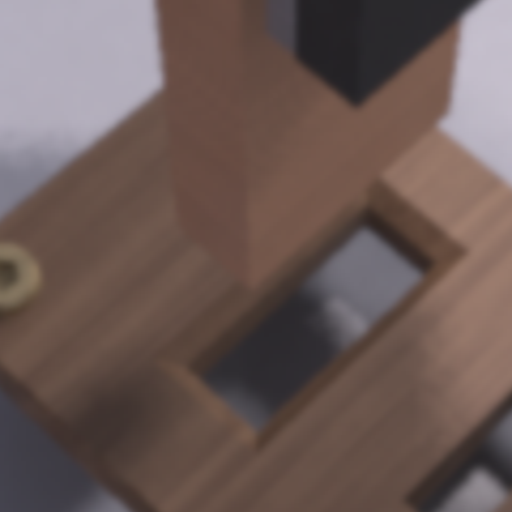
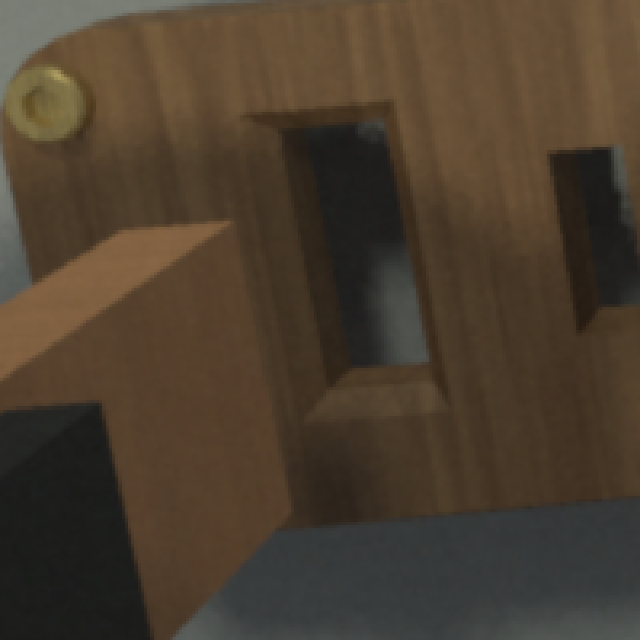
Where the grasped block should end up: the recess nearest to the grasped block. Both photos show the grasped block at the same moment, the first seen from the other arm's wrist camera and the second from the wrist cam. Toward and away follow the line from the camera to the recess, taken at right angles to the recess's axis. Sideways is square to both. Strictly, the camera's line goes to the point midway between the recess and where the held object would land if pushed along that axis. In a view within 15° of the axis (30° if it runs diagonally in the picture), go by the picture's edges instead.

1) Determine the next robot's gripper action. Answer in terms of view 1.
It's lined up and straight, so slide it straight in.
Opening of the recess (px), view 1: [314, 304]
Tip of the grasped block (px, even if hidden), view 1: [316, 173]
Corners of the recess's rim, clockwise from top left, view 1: [184, 357], [367, 193], [439, 252], [256, 422]
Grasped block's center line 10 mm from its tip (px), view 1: [318, 102]
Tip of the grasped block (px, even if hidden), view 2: [213, 369]
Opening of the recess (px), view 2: [346, 265]
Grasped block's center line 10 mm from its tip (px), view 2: [139, 430]
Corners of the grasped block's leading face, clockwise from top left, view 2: [138, 236], [230, 227], [285, 499], [196, 507]
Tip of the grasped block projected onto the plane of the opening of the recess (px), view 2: [342, 263]
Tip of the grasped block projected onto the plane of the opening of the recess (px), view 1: [313, 300]
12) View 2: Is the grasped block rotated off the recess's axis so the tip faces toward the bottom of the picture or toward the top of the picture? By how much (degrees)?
0 degrees
